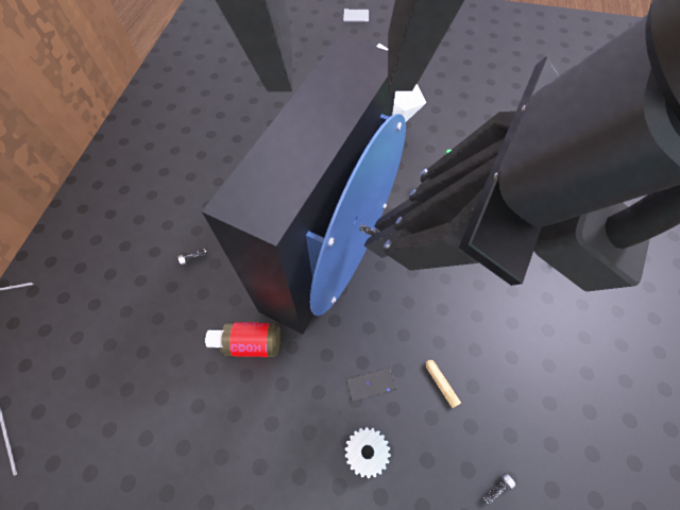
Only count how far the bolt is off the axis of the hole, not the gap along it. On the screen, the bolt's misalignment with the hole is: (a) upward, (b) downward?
(b) downward

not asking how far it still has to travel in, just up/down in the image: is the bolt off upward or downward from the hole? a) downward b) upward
a

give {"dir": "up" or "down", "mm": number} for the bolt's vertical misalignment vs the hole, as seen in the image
{"dir": "down", "mm": 3}
